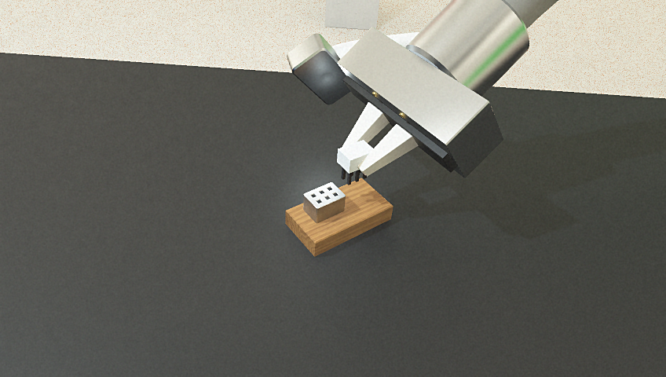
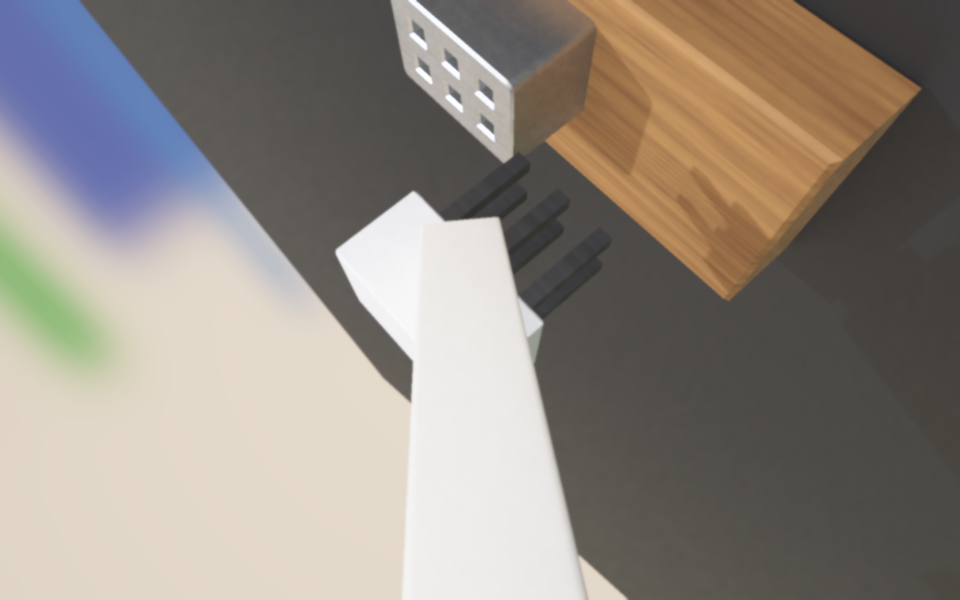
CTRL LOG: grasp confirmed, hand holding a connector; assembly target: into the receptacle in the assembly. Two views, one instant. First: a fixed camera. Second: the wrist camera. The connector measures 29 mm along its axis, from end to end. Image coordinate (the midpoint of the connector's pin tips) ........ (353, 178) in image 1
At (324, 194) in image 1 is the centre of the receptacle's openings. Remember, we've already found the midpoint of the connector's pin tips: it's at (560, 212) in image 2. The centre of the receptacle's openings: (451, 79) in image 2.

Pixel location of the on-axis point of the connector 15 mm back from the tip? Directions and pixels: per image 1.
(355, 163)
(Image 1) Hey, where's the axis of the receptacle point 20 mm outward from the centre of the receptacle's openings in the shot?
(325, 175)
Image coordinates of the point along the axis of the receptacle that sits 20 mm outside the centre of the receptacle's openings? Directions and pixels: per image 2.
(352, 151)
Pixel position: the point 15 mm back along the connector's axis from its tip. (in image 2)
(483, 275)
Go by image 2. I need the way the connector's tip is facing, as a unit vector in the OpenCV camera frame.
[0.75, -0.62, 0.22]
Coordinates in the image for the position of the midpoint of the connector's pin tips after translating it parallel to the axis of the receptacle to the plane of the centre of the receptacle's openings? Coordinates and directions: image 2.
(581, 195)
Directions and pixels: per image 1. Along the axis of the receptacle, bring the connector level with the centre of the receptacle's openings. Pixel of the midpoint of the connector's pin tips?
(353, 181)
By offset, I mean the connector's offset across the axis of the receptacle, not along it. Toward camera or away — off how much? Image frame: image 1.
18.9 mm away from the camera.
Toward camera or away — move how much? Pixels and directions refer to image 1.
18.9 mm toward the camera.
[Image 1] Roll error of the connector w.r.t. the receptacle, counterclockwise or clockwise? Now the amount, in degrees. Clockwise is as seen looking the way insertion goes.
2° clockwise
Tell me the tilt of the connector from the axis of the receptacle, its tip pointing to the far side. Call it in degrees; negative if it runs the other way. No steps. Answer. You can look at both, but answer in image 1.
0
